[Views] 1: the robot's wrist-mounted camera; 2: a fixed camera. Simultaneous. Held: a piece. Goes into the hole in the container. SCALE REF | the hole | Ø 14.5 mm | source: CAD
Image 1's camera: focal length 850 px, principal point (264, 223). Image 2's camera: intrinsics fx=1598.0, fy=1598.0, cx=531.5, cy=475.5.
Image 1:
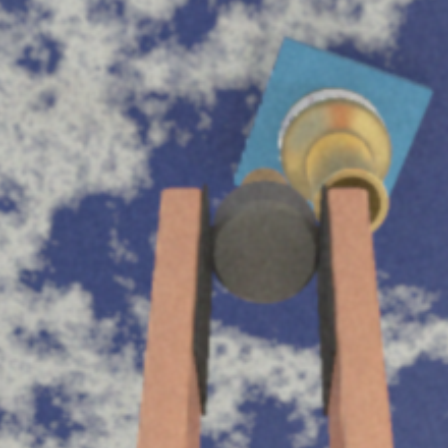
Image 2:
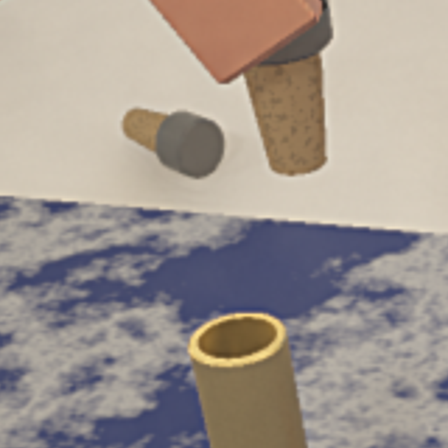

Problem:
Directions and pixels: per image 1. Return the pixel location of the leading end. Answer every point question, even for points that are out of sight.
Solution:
(264, 191)
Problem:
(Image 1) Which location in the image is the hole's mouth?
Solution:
(351, 204)
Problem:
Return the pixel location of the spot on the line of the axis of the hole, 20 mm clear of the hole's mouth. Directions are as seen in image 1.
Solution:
(359, 234)
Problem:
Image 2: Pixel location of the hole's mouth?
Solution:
(237, 337)
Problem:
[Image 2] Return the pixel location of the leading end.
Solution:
(298, 162)
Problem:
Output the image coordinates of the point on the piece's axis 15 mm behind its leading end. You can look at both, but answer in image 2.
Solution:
(285, 85)
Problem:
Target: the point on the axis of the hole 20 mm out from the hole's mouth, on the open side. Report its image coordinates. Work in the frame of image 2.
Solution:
(217, 239)
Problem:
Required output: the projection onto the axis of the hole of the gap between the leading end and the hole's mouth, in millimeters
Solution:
24 mm
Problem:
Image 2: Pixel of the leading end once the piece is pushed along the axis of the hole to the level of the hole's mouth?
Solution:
(317, 278)
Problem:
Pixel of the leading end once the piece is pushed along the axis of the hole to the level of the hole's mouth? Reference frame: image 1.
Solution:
(264, 160)
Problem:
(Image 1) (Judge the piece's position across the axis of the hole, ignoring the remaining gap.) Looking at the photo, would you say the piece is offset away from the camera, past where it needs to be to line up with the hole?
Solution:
No
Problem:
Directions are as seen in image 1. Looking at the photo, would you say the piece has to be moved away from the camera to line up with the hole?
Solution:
Yes
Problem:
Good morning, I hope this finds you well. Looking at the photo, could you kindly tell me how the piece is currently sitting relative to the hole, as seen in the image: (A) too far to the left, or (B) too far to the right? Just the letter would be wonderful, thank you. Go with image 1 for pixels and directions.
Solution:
A
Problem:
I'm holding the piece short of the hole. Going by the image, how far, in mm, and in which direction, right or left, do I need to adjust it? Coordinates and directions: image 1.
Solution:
19 mm, right
